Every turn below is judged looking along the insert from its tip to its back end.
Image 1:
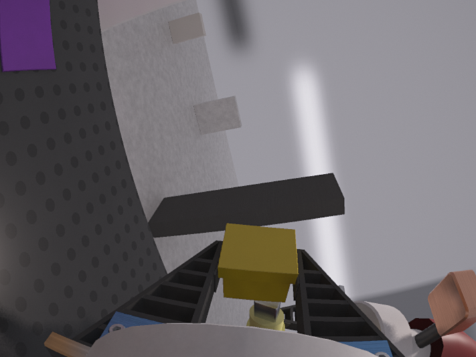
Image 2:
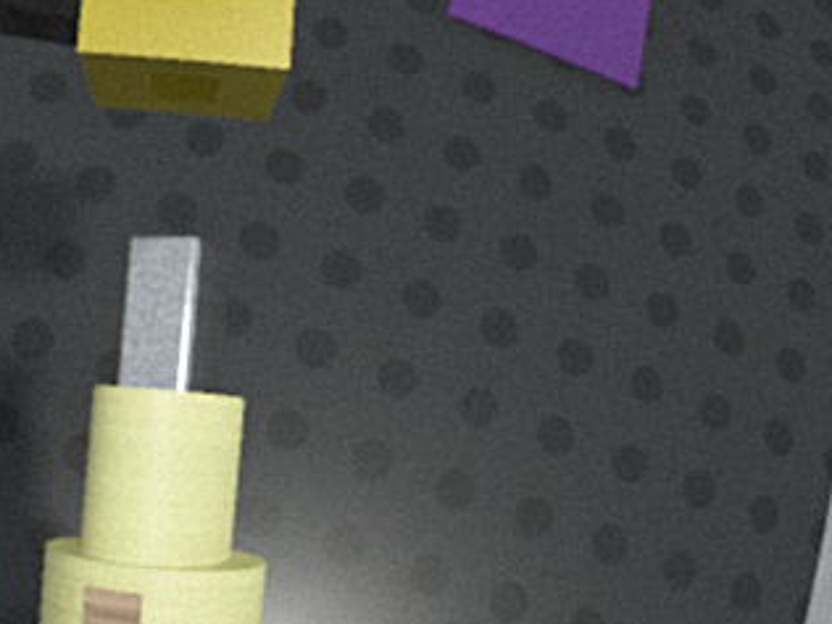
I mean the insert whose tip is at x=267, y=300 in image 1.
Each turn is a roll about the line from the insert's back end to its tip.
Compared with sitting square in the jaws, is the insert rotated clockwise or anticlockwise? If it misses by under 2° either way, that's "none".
clockwise
